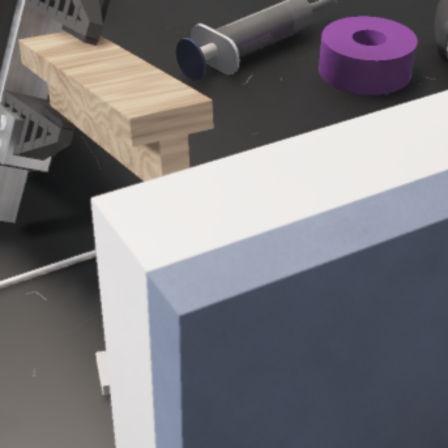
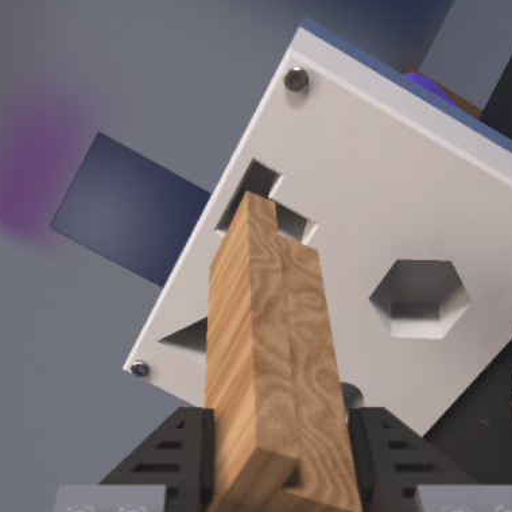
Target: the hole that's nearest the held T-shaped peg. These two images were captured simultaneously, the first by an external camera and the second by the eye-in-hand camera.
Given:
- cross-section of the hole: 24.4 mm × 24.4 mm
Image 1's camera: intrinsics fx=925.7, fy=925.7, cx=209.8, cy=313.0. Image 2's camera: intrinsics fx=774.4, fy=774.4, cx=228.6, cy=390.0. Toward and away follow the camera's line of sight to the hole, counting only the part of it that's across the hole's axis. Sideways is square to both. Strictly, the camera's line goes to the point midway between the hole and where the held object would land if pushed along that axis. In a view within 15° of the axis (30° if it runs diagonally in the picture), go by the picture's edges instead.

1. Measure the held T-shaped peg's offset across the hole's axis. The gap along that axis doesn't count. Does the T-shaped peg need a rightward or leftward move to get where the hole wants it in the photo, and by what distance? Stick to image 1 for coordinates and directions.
Rightward, 5.8 mm

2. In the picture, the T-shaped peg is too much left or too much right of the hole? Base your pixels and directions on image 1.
Too much left

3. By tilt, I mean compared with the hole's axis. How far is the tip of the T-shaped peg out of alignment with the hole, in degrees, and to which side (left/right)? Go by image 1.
6 degrees, right

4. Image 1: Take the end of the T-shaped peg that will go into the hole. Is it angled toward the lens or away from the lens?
Toward the lens

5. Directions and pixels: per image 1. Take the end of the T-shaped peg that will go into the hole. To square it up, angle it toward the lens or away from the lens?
Away from the lens

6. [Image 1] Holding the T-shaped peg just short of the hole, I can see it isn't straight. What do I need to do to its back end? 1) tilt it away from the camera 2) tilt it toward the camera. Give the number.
2
